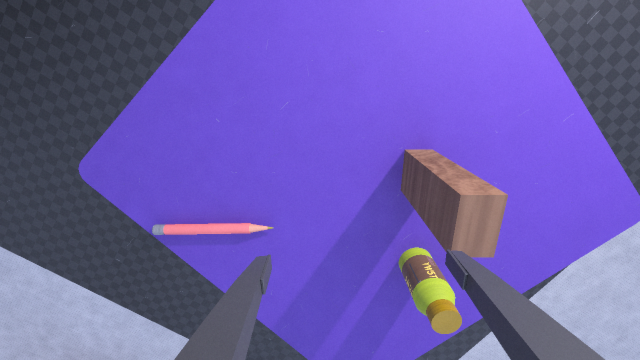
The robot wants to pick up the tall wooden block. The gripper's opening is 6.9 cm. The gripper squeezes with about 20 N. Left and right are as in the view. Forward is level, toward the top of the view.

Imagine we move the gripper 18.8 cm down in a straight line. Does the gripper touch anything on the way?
No.
